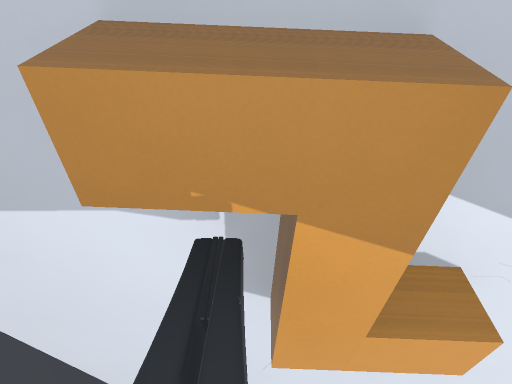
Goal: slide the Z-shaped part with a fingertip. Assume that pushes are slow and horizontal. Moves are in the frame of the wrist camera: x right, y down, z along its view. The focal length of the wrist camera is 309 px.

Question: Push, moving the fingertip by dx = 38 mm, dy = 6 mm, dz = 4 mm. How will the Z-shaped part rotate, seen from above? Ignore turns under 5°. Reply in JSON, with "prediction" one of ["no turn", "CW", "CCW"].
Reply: {"prediction": "CCW"}
